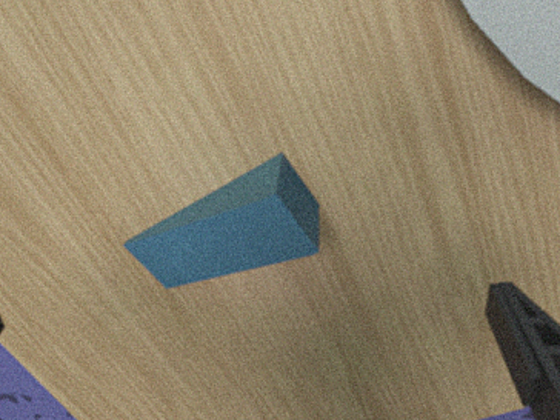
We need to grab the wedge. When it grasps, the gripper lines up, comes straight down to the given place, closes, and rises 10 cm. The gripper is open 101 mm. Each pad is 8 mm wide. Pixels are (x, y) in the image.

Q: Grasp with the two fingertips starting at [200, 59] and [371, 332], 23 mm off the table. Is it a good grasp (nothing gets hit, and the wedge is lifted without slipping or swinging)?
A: Yes
